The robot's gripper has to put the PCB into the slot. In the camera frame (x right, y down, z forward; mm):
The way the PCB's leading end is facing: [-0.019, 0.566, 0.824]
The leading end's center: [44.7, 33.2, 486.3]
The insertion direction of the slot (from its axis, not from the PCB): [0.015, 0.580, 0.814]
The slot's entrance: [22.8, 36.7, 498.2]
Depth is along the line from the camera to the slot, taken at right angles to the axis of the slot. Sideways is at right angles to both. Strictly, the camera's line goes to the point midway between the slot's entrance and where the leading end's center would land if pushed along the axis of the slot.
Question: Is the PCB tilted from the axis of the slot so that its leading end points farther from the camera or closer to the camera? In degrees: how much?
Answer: Farther, 0.7 degrees

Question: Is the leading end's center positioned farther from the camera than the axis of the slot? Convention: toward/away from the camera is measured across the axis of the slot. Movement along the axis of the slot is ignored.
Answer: No

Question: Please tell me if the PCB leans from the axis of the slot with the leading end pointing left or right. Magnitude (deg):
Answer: Left, 2.1 degrees

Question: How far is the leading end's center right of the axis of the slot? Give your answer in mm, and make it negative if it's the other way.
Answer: 22.5
